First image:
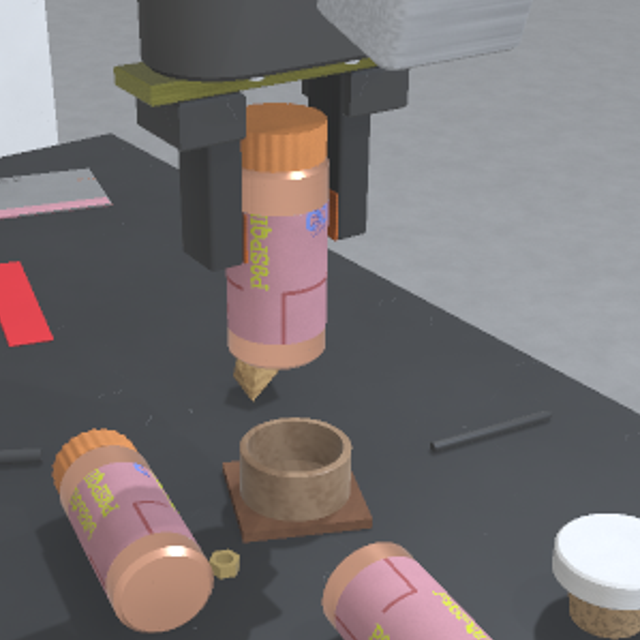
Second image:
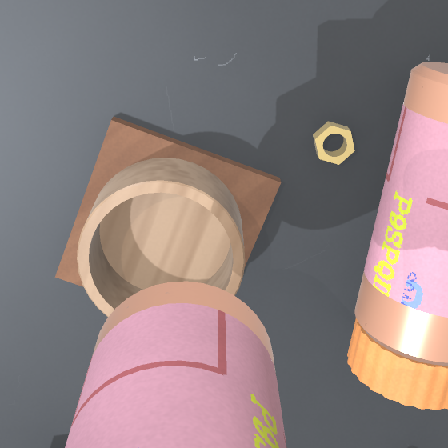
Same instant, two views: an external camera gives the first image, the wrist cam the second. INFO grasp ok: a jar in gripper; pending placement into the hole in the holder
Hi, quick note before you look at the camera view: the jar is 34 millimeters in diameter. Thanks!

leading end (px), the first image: x=276, y=349
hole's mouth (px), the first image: x=295, y=445
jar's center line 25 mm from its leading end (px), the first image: x=276, y=283
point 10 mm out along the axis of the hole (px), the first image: x=295, y=422
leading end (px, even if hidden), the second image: x=184, y=357
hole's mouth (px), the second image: x=161, y=260
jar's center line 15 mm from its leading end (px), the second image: x=180, y=405
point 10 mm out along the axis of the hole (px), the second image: x=157, y=278
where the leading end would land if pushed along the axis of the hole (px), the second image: x=190, y=264
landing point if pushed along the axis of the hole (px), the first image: x=277, y=450
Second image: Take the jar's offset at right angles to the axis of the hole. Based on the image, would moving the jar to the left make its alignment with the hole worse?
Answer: No
